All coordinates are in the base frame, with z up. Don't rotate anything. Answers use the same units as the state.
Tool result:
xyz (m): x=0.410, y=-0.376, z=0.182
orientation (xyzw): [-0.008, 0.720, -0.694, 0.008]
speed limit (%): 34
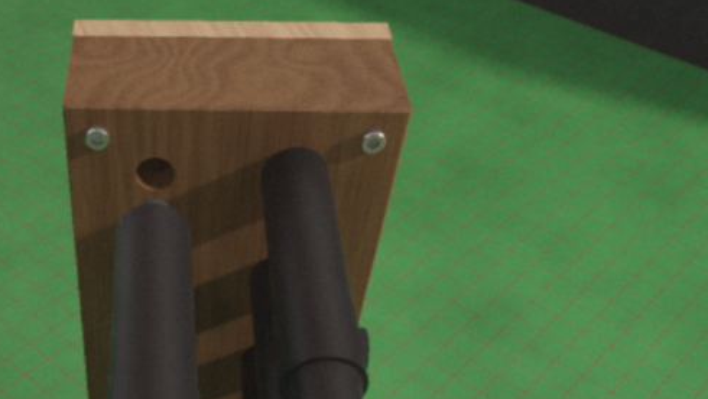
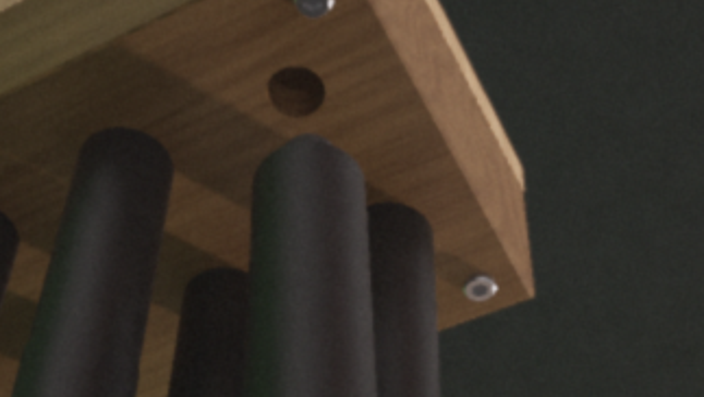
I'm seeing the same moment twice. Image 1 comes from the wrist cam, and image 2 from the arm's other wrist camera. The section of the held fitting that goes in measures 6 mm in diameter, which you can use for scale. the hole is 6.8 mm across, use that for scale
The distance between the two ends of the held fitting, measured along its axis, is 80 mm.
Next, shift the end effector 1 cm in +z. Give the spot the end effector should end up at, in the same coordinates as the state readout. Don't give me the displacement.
x=0.410, y=-0.376, z=0.192

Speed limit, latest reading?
34%
